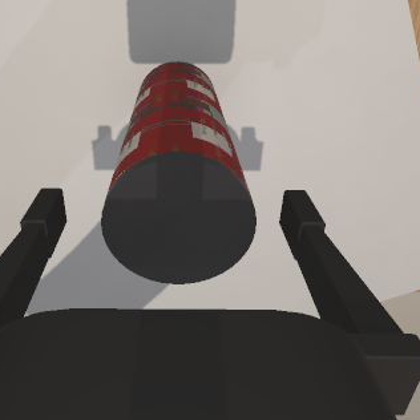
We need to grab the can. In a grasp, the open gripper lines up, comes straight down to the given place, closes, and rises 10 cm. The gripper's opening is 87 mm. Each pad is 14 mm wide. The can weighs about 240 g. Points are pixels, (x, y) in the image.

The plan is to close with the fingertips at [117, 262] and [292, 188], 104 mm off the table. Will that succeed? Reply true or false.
false
